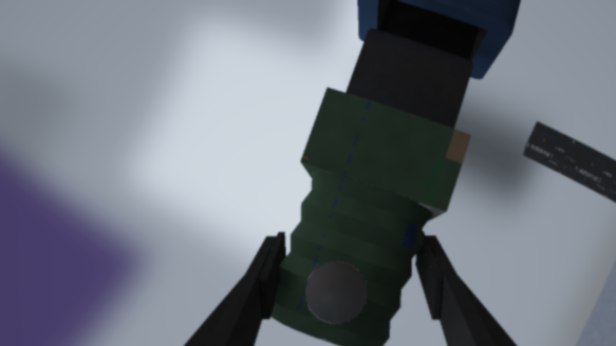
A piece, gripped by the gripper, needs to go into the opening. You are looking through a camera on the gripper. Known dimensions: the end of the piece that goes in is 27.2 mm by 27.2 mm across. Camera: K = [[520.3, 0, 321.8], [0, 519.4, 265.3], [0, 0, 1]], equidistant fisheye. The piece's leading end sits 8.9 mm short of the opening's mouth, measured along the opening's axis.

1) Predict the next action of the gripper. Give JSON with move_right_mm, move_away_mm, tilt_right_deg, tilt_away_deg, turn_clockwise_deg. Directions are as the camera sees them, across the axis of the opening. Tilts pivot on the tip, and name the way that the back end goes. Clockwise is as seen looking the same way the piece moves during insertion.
{"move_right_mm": 0.2, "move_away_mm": -0.4, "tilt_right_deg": 0, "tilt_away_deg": 0, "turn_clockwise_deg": 0}
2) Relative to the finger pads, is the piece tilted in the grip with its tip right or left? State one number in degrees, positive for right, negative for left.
19
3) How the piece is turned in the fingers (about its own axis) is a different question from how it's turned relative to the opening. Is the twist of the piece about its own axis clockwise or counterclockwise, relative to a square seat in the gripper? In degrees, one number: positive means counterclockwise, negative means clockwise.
1
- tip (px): x=417, y=62
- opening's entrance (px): x=427, y=34
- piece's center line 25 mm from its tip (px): x=388, y=146
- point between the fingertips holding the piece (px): x=351, y=248
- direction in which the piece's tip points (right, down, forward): [0.33, -0.94, -0.05]
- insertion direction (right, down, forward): [0.32, -0.95, -0.05]
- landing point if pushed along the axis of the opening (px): x=426, y=34
